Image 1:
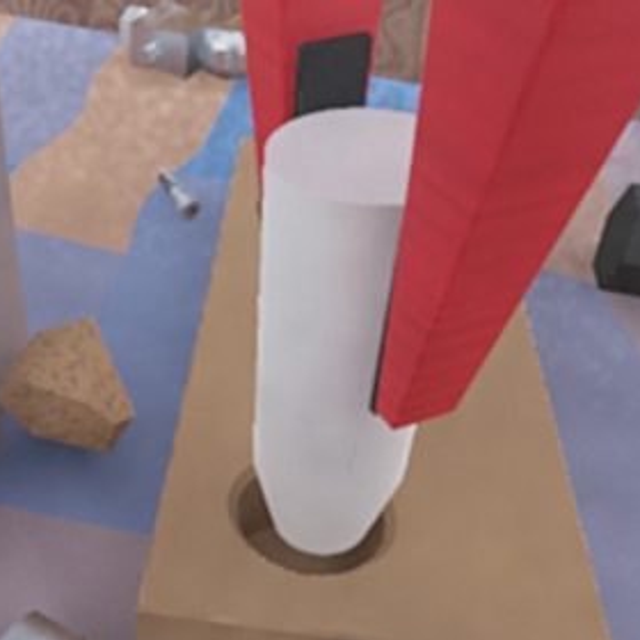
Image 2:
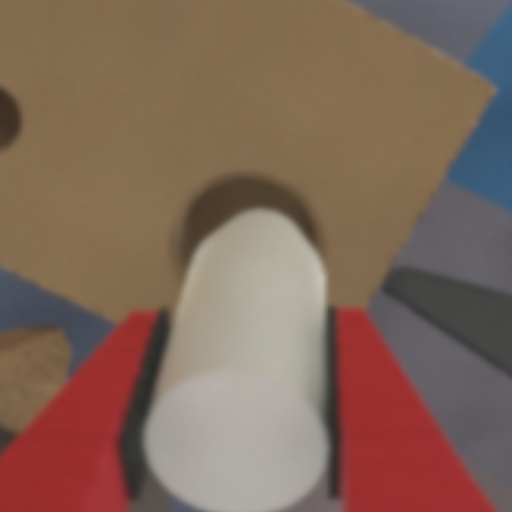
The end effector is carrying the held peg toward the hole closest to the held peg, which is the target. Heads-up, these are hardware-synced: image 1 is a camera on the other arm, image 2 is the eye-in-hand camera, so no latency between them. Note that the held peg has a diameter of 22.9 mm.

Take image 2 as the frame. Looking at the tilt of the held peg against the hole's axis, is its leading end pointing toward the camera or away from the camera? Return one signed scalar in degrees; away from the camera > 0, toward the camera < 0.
-5
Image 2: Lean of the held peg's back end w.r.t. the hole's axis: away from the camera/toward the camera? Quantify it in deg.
5 deg away
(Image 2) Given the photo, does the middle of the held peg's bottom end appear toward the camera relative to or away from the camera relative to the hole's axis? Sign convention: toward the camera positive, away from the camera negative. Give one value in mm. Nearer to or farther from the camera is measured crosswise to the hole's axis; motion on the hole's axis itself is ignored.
+0.5
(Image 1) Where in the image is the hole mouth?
(312, 510)
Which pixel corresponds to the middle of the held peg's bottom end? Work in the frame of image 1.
(320, 518)
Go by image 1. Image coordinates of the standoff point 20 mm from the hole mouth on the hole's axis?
(335, 418)
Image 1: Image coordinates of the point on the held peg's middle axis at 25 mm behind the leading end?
(336, 400)
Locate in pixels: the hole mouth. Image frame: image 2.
(246, 248)
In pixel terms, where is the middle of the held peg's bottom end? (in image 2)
(261, 249)
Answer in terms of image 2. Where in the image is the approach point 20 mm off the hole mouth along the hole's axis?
(239, 289)
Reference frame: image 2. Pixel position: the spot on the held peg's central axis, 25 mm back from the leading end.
(252, 315)
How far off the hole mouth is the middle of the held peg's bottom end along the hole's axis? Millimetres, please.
0.8 mm
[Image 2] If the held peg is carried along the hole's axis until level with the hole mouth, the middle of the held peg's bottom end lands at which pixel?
(261, 247)
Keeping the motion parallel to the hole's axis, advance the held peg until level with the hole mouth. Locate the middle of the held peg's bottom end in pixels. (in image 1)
(319, 521)
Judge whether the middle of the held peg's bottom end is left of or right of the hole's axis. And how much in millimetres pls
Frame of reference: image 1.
1.7 mm right
